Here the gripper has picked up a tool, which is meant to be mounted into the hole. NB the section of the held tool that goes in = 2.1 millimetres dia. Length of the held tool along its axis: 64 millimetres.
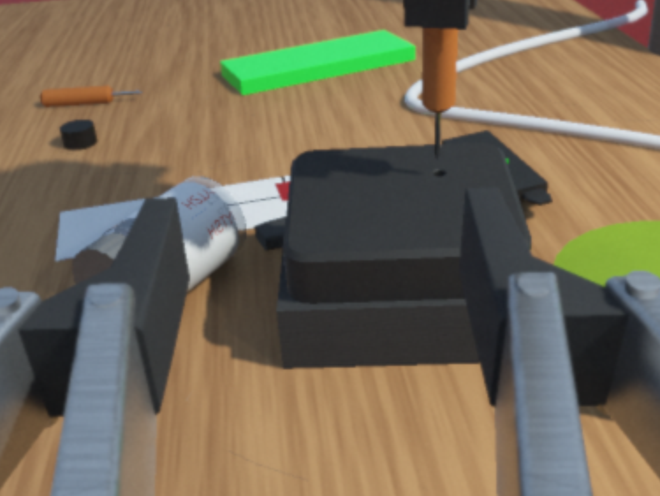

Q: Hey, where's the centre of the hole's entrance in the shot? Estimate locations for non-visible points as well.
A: (439, 172)
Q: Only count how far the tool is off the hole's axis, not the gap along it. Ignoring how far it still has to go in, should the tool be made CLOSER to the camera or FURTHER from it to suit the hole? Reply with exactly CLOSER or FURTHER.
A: FURTHER
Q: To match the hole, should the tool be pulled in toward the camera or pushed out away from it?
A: Pushed out
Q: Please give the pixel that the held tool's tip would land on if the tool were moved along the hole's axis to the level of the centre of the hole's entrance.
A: (436, 175)
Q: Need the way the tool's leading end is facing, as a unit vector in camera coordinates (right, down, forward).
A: [0.07, 0.81, 0.59]
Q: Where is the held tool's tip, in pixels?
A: (437, 159)
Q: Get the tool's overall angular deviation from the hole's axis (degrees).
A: 0°
